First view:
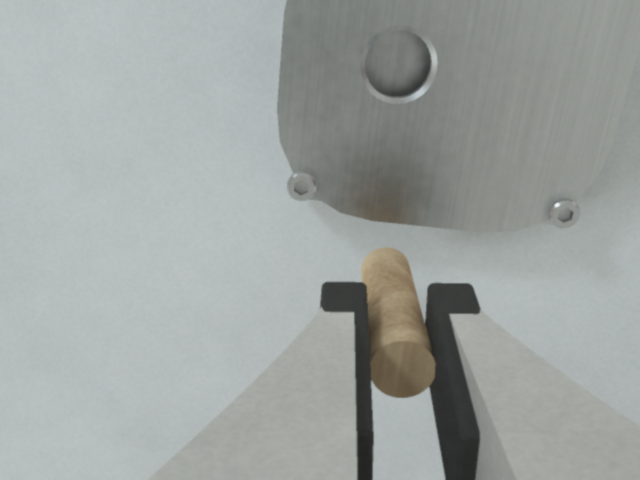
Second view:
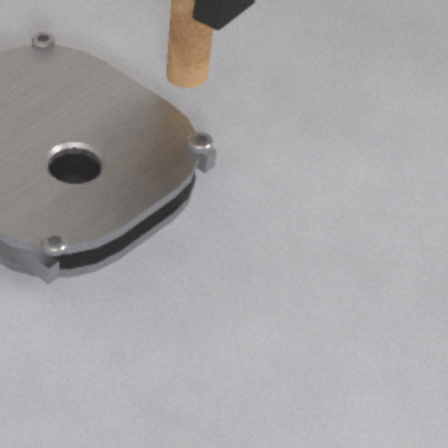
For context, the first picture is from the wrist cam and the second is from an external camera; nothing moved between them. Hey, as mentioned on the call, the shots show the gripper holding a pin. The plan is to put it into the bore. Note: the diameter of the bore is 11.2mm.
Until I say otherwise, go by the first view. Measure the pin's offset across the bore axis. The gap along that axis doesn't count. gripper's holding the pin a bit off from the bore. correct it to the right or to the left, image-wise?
to the right
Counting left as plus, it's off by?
10.1 mm
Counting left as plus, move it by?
-10.1 mm
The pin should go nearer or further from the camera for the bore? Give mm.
Nearer, 36.1 mm.
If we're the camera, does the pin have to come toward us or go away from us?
toward us
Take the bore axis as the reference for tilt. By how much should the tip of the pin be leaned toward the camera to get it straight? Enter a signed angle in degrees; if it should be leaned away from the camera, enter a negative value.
2°
